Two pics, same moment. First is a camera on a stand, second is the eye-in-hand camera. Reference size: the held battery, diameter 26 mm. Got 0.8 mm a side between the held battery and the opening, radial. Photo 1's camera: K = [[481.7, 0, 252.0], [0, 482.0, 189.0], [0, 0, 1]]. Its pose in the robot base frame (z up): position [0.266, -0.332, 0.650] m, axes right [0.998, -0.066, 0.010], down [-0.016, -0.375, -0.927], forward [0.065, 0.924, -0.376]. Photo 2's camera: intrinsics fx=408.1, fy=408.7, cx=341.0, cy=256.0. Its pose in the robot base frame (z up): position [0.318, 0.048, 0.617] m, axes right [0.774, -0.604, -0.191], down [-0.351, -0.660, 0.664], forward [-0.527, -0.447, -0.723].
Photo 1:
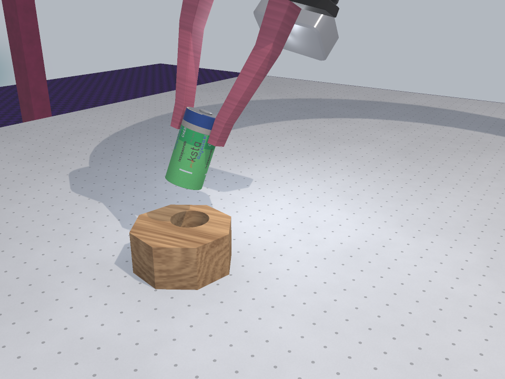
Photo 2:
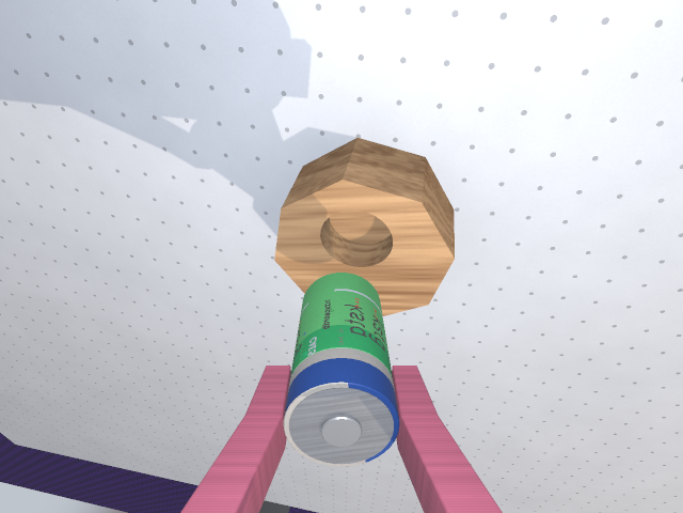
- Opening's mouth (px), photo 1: (189, 218)
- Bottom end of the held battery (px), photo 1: (183, 183)
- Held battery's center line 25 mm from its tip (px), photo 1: (194, 148)
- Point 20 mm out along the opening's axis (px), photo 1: (188, 192)
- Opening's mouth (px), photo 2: (356, 240)
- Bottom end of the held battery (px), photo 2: (341, 306)
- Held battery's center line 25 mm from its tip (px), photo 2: (341, 355)
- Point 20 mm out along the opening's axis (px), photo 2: (346, 277)
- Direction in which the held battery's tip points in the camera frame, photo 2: [0.00, -0.43, 0.90]
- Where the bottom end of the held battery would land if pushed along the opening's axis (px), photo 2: (355, 249)
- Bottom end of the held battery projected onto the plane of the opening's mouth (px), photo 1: (185, 221)

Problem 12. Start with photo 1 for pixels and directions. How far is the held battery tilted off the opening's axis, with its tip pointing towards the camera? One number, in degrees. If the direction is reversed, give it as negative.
6

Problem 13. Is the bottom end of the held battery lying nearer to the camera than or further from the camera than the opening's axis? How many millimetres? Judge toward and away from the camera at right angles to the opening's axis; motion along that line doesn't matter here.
Nearer, 3.5 mm

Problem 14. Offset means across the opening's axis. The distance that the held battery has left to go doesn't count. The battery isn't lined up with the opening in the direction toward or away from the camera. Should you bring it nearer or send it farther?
Farther

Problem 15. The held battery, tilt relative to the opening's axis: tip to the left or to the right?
Left

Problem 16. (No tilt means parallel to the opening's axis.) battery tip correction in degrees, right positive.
19
